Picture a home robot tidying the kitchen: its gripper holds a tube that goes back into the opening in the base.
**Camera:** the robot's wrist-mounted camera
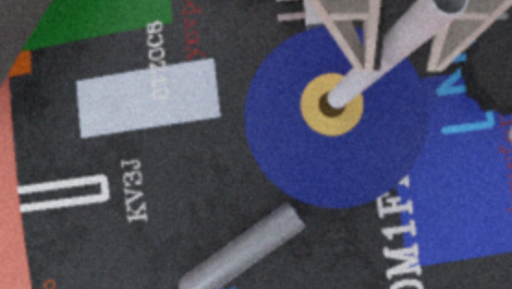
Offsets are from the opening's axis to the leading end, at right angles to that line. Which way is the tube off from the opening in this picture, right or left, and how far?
Right, 1.7 mm

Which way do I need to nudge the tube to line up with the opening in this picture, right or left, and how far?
Left, 1.7 mm

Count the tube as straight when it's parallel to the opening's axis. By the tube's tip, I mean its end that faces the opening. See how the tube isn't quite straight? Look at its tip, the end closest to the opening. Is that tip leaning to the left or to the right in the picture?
Left

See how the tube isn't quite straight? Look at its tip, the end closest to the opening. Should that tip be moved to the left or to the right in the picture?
Right

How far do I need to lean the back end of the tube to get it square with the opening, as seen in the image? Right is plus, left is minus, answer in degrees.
-9°
